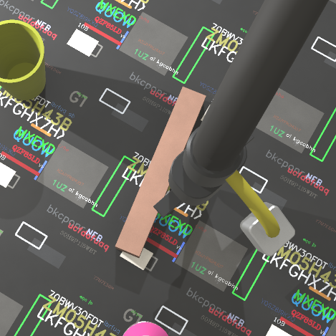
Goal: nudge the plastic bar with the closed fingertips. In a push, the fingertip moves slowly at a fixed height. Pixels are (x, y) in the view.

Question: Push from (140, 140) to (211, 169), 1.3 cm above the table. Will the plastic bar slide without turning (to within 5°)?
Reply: No.
